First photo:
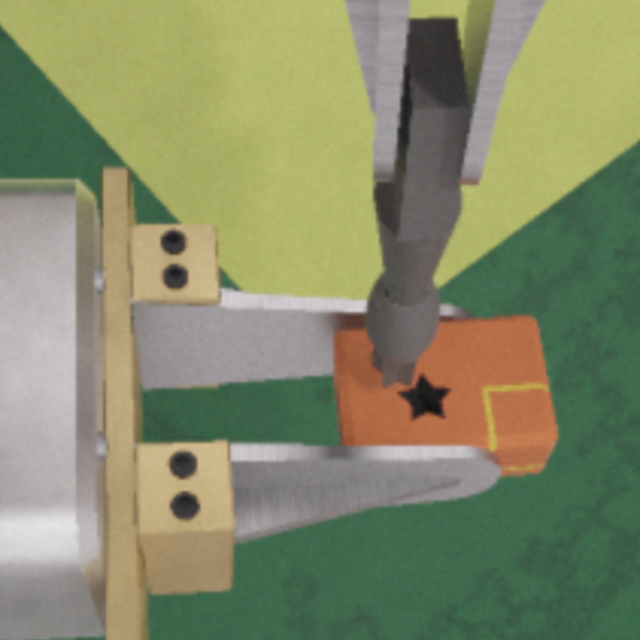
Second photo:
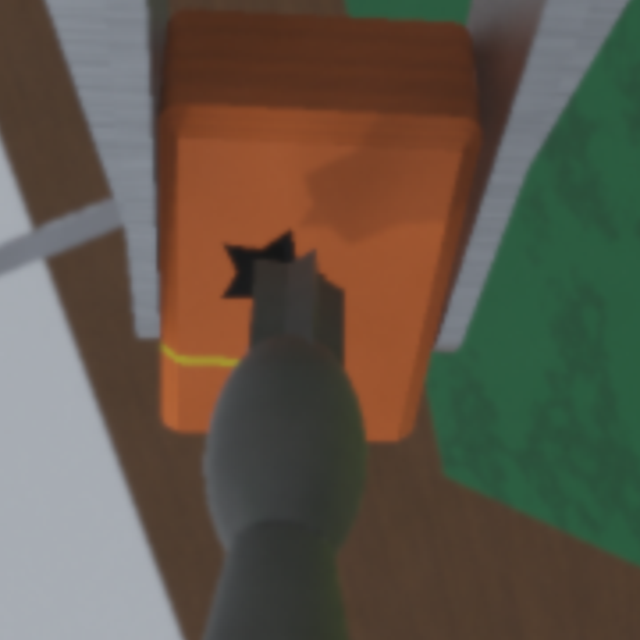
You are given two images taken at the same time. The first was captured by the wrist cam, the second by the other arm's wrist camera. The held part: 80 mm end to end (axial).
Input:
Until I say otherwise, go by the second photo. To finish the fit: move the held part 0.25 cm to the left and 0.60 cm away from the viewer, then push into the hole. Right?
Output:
Yes. It's already straight, so go ahead.
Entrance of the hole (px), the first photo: [425, 398]
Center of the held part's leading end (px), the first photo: [395, 371]
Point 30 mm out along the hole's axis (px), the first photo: [440, 316]
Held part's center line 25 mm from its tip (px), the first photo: [404, 302]
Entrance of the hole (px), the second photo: [269, 274]
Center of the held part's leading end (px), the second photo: [294, 285]
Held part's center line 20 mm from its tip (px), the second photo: [286, 450]
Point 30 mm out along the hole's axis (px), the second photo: [264, 512]
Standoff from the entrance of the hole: 0.83 cm
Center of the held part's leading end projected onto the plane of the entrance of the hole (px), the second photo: [294, 223]
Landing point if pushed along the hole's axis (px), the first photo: [392, 391]
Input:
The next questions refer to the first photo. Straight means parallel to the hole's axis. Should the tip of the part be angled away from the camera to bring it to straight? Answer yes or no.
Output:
no
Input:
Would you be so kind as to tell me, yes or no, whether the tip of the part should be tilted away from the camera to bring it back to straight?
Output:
No
